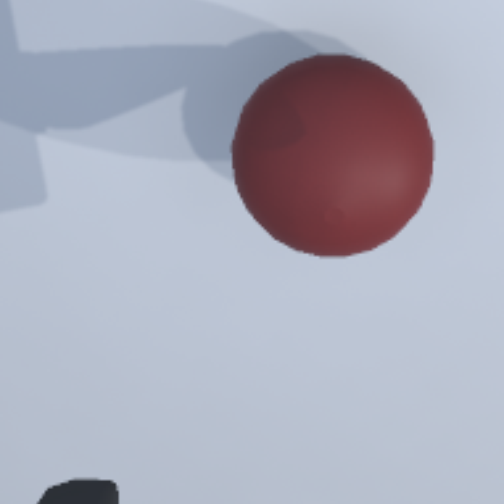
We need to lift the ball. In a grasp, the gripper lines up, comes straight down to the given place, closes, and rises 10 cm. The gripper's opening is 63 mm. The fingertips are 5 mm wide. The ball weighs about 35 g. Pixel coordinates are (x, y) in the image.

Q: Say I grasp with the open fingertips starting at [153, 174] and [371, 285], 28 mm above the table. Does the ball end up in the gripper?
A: No
